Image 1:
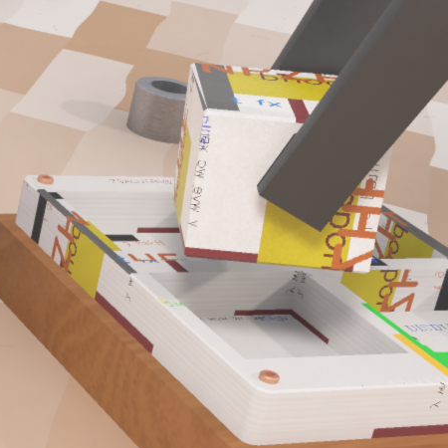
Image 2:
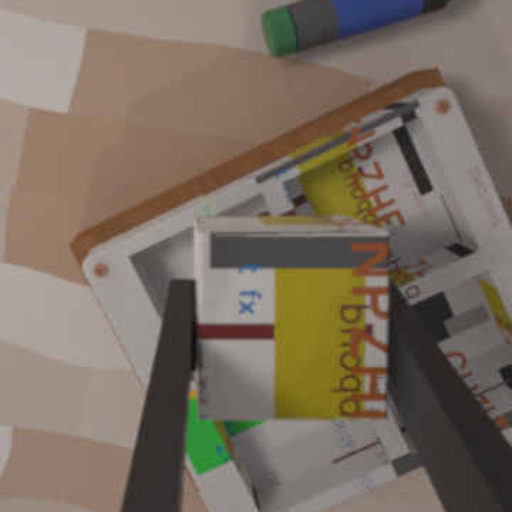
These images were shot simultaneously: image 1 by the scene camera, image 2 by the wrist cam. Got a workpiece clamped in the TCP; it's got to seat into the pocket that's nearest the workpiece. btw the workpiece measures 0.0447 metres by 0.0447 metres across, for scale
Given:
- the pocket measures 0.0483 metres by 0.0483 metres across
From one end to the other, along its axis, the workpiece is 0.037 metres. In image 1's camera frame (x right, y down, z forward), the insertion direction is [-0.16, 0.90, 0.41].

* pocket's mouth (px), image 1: [275, 311]
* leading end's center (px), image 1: [265, 233]
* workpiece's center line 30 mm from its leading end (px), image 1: [284, 120]
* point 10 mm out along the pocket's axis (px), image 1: [285, 276]
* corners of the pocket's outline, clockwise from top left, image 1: [147, 272], [301, 270], [409, 353], [245, 359]
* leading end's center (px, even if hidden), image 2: [268, 290]
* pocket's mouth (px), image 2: [226, 289]
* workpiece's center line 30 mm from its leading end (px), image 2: [288, 319]
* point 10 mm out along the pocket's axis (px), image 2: [229, 299]
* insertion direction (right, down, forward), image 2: [0.01, -0.12, 0.99]
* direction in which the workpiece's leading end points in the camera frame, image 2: [0.00, -0.03, 1.00]
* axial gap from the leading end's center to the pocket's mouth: 16.1 mm
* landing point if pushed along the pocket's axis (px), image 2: [260, 274]
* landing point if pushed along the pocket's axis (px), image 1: [250, 291]
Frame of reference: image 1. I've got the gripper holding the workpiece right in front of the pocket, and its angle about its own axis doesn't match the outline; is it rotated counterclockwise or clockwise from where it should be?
It's rotated 26° clockwise from where it should be.
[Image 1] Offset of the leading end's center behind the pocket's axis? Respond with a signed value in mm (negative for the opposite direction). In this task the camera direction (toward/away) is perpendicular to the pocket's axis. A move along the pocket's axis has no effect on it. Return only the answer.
9.8
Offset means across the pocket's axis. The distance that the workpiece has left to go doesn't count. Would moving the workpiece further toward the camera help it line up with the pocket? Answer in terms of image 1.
Yes
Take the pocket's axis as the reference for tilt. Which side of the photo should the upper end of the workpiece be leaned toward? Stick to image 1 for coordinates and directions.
The right.
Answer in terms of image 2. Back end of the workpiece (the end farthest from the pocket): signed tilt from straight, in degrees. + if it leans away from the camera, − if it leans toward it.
-5°
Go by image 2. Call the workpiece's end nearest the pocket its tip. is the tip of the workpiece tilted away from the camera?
yes
